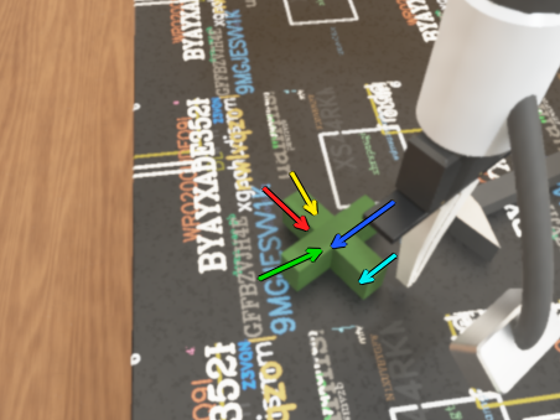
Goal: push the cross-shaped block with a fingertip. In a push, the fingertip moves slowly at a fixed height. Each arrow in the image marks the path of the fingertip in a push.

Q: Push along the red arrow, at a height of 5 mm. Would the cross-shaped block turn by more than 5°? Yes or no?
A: No
